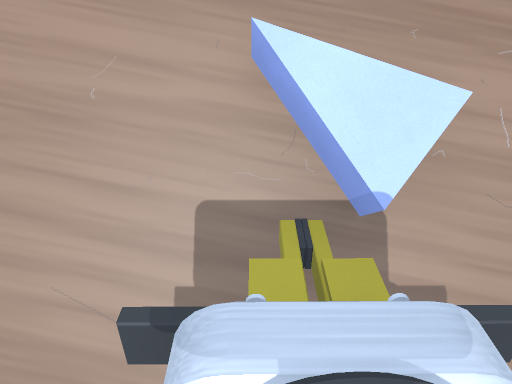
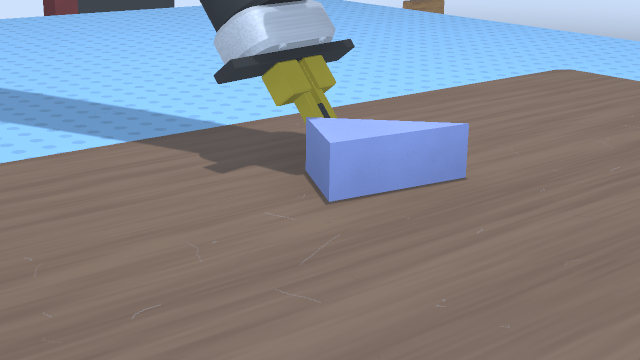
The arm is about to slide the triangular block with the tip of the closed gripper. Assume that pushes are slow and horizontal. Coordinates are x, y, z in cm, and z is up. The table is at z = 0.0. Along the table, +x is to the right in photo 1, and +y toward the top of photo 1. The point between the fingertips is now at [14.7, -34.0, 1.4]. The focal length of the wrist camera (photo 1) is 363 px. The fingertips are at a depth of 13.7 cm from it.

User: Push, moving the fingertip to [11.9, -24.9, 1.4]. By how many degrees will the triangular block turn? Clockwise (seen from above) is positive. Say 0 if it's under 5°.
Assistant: 0

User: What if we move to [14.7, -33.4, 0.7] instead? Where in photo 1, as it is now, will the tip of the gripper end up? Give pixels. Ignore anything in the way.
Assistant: [297, 216]
